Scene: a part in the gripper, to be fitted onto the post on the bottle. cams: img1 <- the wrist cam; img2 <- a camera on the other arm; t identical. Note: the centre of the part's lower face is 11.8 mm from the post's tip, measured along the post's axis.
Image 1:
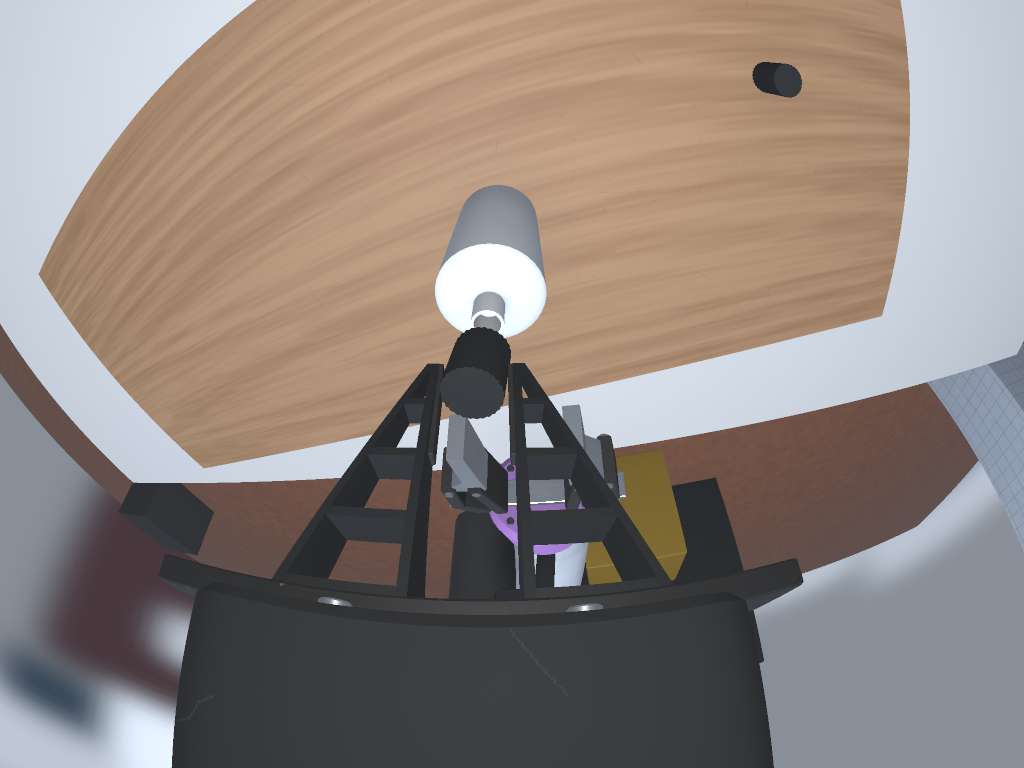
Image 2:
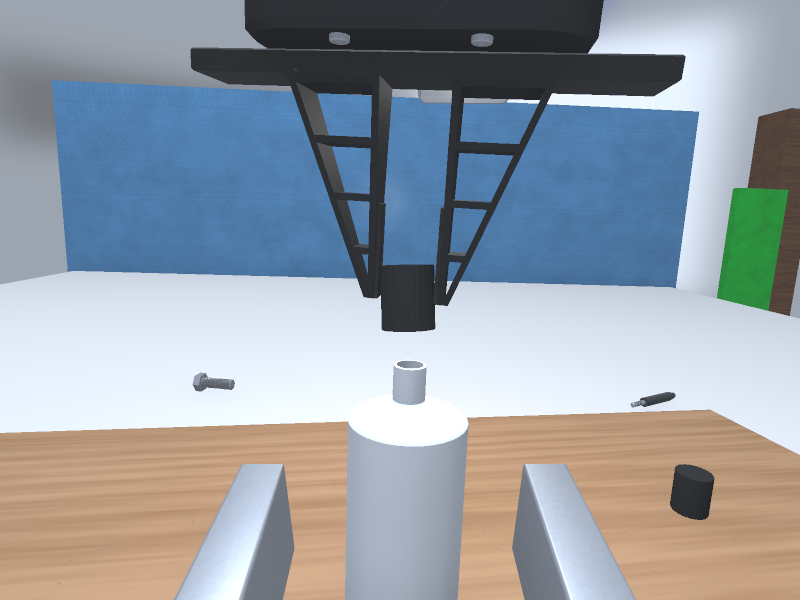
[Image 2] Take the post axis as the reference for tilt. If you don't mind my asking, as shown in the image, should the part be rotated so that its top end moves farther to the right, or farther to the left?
Its top end should move 3° farther to the right.
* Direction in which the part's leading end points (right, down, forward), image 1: [0.08, -0.60, 0.80]
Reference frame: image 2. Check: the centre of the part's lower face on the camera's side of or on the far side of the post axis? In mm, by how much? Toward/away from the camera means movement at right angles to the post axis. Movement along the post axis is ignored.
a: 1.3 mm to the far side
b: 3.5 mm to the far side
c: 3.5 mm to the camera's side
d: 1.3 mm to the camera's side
d
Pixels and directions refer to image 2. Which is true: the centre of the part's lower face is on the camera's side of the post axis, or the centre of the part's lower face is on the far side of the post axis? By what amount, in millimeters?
Camera's side, 1.3 mm
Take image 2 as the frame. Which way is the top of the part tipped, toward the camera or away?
away
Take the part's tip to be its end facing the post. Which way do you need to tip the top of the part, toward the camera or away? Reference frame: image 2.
toward
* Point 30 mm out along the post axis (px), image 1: [480, 392]
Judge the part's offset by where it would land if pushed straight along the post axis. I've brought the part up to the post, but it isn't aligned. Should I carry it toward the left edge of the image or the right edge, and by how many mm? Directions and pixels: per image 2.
The right edge, 0.9 mm
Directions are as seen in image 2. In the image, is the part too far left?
Yes
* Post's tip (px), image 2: [410, 364]
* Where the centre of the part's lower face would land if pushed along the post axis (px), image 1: [485, 328]
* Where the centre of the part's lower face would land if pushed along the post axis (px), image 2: [407, 365]
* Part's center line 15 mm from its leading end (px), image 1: [474, 382]
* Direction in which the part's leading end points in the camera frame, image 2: [0.02, 1.00, 0.05]
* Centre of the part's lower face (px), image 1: [482, 352]
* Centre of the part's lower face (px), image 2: [408, 329]
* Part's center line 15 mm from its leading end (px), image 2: [407, 280]
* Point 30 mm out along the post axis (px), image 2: [413, 270]
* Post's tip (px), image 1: [487, 324]
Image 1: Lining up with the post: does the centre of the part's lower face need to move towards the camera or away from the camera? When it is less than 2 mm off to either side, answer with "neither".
neither
